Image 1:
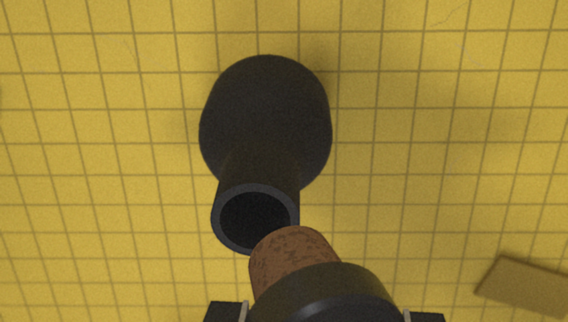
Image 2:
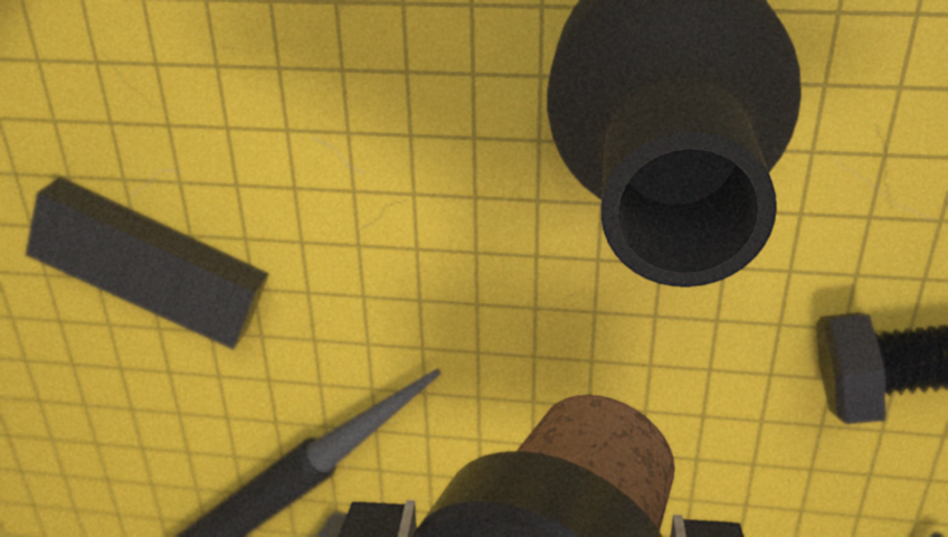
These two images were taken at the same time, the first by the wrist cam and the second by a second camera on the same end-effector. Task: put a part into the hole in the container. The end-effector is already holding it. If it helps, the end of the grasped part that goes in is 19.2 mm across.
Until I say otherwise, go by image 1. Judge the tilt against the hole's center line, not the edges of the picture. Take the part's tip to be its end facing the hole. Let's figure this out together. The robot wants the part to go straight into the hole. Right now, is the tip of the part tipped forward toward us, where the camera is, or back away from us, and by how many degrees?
Back away from us, 2 degrees.

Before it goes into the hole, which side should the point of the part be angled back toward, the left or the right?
It should be angled back toward the right.

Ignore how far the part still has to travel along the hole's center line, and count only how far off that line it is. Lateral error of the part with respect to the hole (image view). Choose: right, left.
Right

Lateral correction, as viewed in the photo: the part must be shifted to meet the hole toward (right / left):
Left

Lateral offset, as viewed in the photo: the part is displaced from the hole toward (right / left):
Right

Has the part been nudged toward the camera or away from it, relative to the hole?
Toward it
